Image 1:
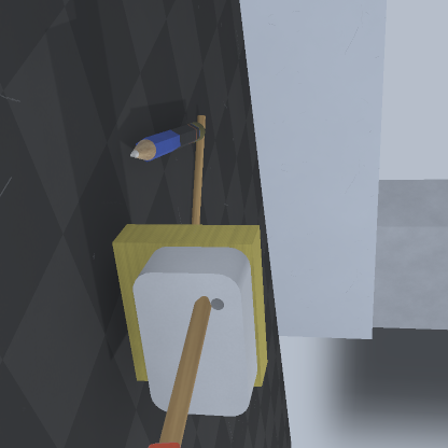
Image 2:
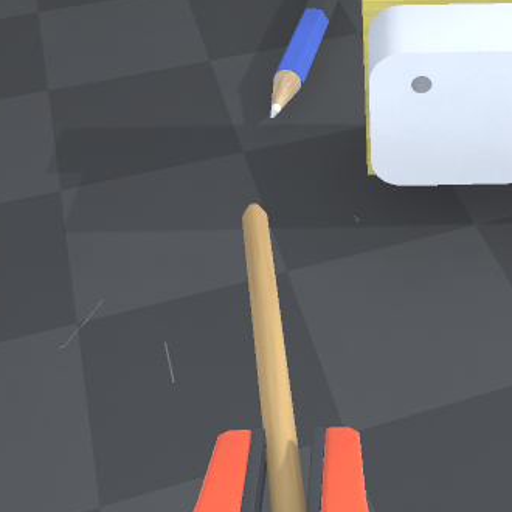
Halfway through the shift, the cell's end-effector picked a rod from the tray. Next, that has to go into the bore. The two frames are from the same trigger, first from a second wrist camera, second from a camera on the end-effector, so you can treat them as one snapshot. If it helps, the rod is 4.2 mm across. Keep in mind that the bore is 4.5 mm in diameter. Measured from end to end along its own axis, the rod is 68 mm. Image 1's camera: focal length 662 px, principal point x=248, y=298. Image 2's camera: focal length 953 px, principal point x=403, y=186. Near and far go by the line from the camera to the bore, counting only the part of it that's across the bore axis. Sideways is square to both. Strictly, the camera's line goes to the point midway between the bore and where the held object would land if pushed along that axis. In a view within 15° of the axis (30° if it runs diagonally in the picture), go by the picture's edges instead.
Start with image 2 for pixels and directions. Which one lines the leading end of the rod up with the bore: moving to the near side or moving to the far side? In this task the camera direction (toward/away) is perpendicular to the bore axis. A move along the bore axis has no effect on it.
far side

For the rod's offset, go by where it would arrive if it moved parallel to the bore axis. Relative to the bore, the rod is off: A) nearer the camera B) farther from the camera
A

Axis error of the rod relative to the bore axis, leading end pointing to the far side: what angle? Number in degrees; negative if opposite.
3

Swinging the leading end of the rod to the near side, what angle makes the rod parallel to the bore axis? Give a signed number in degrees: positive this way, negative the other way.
3

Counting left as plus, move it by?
-31.7 mm

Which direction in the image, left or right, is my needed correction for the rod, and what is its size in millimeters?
Right, 31.7 mm
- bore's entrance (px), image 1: x=217, y=304
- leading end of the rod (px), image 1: x=204, y=299
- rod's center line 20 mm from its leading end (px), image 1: x=190, y=356
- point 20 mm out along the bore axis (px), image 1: x=204, y=336
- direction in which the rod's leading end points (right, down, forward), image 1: [0.10, -0.63, 0.77]
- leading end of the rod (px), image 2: x=253, y=208
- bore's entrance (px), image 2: x=421, y=84
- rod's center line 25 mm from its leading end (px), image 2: x=265, y=311
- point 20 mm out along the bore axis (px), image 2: x=426, y=140
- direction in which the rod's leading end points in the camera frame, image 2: [-0.19, -0.60, 0.78]
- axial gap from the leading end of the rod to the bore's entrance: 50.7 mm
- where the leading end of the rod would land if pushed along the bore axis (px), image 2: x=274, y=48
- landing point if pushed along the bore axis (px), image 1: x=240, y=217

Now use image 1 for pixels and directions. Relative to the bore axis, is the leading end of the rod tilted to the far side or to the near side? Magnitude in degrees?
near side, 7°

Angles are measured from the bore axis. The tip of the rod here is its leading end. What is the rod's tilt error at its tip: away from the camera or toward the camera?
The tip is off by 7° toward the camera.
